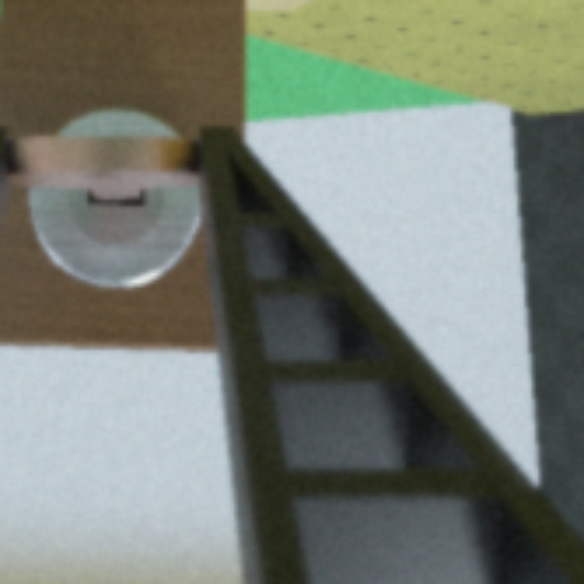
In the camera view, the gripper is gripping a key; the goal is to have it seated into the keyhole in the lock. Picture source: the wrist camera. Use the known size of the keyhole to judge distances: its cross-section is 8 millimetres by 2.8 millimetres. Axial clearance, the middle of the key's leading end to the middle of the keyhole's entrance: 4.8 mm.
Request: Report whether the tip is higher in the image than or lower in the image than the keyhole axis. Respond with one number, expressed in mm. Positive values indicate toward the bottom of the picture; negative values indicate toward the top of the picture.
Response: 0

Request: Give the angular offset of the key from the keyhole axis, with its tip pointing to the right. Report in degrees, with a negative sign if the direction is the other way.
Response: 0.0

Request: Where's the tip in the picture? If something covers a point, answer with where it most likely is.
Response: (110, 189)

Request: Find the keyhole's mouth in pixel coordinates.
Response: (115, 194)

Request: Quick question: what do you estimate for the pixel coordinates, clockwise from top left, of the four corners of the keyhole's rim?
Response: (87, 183), (144, 185), (144, 206), (86, 204)

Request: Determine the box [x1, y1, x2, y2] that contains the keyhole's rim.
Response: [86, 183, 144, 206]

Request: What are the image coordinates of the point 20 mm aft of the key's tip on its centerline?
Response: (107, 176)

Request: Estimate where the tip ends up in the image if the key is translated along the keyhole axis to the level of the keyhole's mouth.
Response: (111, 192)
